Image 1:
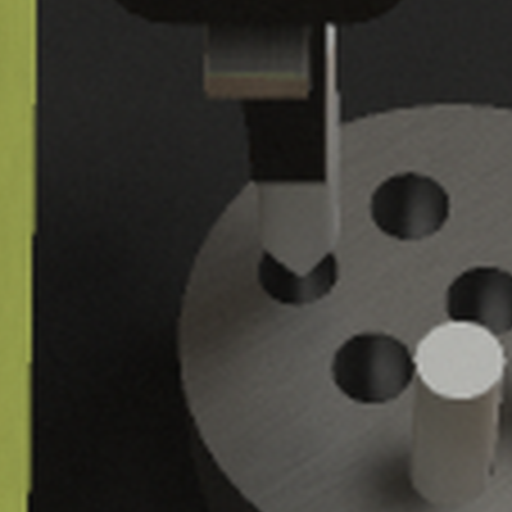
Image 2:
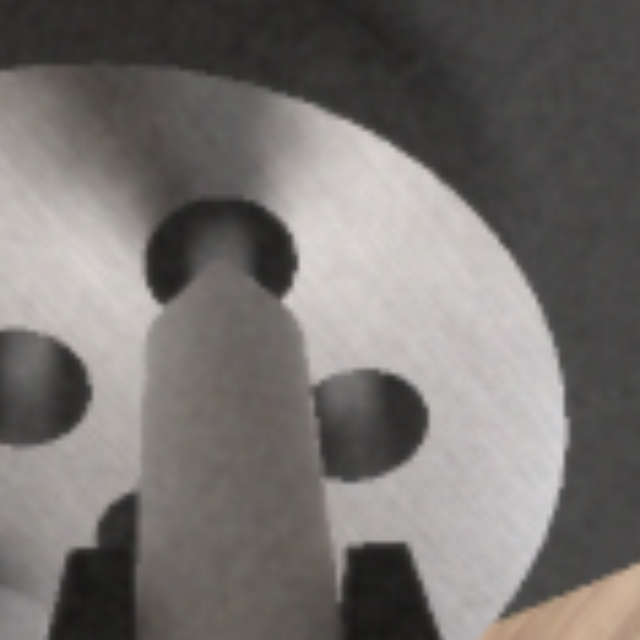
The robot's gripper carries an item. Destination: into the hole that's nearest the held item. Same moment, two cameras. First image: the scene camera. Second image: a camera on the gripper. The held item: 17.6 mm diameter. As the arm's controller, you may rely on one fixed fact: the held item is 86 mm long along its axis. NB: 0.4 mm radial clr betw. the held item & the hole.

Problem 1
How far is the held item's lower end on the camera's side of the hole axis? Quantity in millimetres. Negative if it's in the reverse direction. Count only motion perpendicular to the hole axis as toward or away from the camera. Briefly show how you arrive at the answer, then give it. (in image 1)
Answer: Image 1: leading end at x=301, y=267, hole at x=297, y=270
Image 2: leading end at x=221, y=276, hole at x=220, y=264
Let g be the gap along the axis, d the offset away from image 1's camera, and s the offset to the right in image 1
s ≈ 0.8 mm
In image 1 it looks 0.7 mm out along the axis: 0.54 g + 0.84 d = 0.7
In image 2 it looks -0.1 mm across the axis (right is positive): 1.0 d - 0.02 s = -0.1
Solving: g = 1.4 mm, d = -0.1 mm
So: 0.1
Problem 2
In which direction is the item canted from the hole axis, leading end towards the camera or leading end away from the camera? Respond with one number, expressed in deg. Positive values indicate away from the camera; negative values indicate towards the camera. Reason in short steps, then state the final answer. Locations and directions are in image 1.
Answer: If it were straight, the item would be seen about 33° from end-on
It's seen about 31° from end-on
Its tail end leans 33 - 31 = 2° towards the camera, so its leading end points away from the camera
So: 2
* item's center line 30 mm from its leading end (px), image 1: x=297, y=194
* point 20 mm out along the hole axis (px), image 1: x=295, y=221
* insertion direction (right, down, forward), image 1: [0.06, 0.40, 0.92]
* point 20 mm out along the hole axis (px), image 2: x=230, y=360
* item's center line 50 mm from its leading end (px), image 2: x=235, y=565
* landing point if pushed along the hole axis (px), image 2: x=220, y=270
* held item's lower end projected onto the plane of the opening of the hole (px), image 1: x=301, y=270
